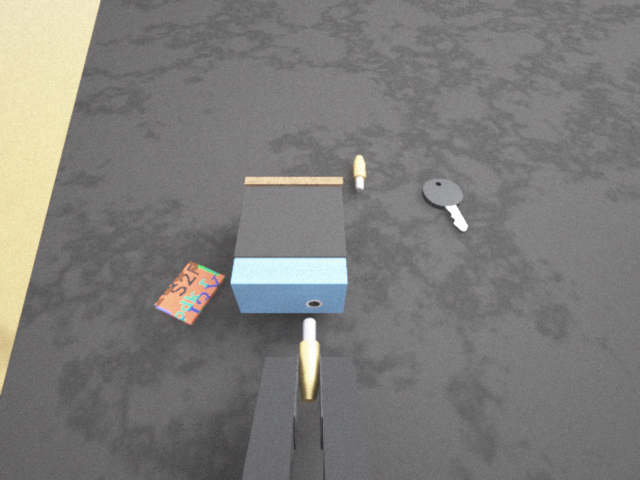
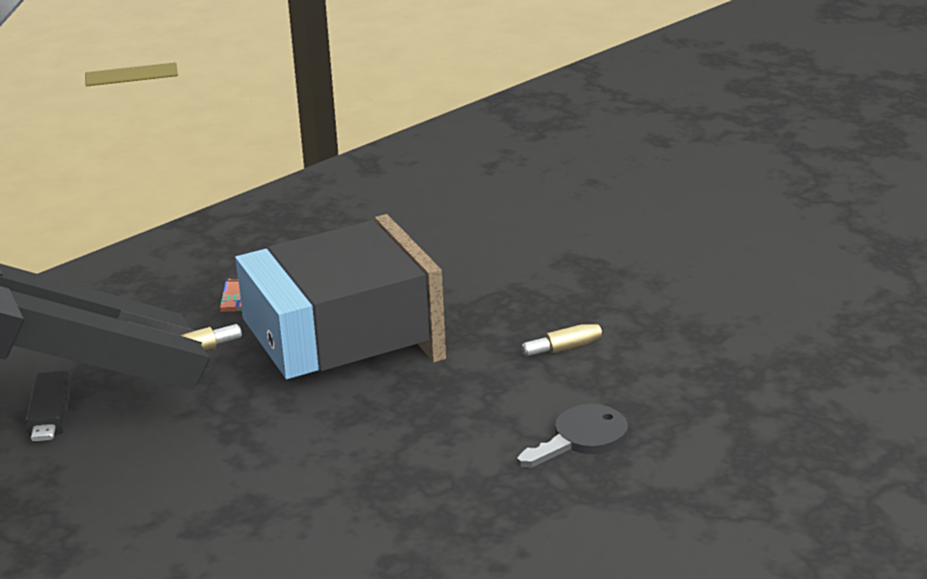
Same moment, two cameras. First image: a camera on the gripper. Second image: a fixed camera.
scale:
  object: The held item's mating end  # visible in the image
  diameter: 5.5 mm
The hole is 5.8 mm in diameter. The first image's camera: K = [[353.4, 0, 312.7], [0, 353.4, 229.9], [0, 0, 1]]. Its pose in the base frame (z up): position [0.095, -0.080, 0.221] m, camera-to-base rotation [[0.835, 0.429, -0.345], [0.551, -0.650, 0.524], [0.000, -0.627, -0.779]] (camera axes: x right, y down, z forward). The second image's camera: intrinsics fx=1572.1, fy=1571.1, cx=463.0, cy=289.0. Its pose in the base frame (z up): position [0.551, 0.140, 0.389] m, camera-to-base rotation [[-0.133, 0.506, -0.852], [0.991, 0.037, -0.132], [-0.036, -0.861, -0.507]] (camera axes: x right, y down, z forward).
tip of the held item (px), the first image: [309, 320]
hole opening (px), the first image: [314, 303]
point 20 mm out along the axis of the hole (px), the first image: [314, 344]
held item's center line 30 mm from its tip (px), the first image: [308, 391]
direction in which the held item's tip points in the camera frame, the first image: [0.00, -0.78, 0.63]
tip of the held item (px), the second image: [239, 330]
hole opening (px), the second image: [270, 339]
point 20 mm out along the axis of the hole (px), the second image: [221, 353]
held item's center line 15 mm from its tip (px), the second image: [202, 340]
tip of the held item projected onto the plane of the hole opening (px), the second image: [267, 323]
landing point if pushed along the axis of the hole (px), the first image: [309, 297]

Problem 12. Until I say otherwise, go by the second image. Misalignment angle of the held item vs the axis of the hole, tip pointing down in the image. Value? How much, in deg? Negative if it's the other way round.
0
